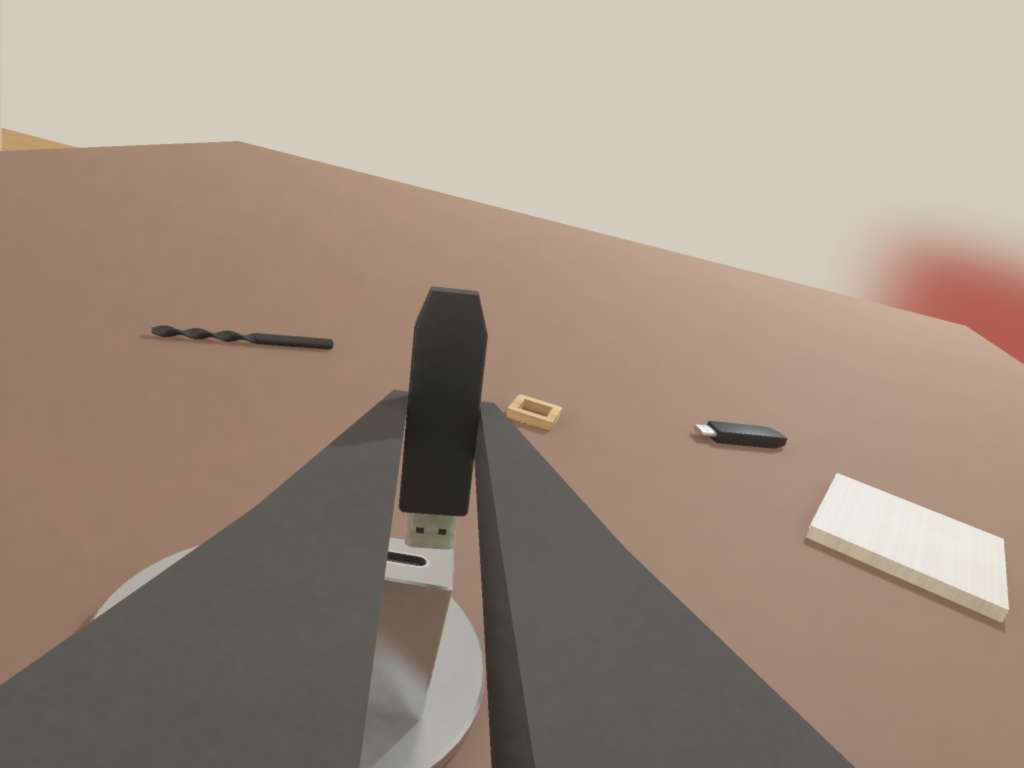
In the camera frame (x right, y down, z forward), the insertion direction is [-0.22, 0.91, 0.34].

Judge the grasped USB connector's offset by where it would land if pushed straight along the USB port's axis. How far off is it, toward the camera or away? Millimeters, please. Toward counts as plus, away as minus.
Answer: +12.8 mm
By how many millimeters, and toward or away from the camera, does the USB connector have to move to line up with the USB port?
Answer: 12.8 mm away from the camera.
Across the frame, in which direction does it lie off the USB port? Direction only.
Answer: right
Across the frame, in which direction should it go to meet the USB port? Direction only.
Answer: left
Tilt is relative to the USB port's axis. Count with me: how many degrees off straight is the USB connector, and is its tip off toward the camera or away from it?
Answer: 5 degrees, toward the camera.
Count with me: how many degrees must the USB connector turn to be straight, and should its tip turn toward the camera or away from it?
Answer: 5 degrees, away from the camera.
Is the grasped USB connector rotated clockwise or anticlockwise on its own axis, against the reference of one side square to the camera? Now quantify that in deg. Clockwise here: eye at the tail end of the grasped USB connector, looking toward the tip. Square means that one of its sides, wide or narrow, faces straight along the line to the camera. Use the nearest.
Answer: 2° anticlockwise
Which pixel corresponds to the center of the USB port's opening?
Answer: x=402, y=558
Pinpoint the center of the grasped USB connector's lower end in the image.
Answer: x=429, y=545
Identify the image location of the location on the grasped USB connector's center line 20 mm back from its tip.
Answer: x=440, y=433
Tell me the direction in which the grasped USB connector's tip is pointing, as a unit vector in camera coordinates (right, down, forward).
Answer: [-0.12, 0.96, 0.27]
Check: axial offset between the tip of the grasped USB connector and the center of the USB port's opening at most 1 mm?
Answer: No
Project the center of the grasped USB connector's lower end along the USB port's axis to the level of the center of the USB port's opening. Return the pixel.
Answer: x=416, y=604
